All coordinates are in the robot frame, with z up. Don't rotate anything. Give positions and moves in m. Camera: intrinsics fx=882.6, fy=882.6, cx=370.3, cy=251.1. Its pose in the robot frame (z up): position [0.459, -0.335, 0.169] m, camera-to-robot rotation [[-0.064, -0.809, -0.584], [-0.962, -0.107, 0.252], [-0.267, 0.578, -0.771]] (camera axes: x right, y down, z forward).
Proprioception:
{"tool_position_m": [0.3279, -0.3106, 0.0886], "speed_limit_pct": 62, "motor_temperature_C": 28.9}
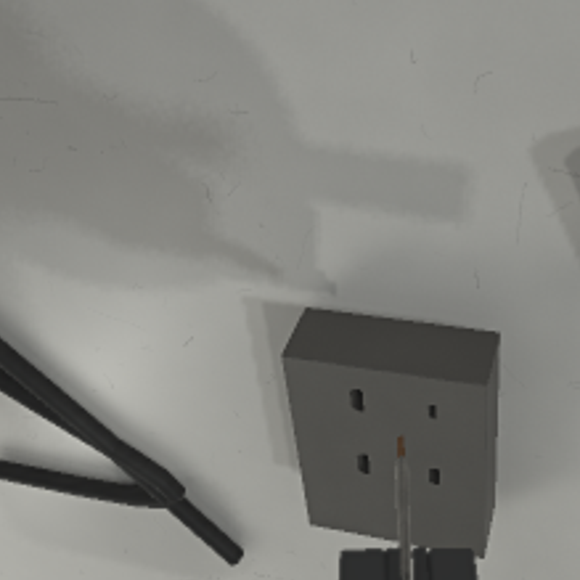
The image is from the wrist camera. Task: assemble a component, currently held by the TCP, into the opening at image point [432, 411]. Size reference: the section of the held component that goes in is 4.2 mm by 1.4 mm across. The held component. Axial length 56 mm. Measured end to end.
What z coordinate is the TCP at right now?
0.0886
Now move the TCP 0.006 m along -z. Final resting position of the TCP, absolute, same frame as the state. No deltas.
[0.3279, -0.3106, 0.0826]
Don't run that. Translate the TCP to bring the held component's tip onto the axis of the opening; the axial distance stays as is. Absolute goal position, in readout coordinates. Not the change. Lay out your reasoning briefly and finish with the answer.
Now at [0.3279, -0.3106, 0.0886]
Move by [-0.0187, -0.0003, 0.0000]
x: 0.3279 - 0.0187 = 0.3092
y: -0.3106 - 0.0003 = -0.3109
z: 0.0886 + 0.0000 = 0.0886
So: [0.3092, -0.3109, 0.0886]
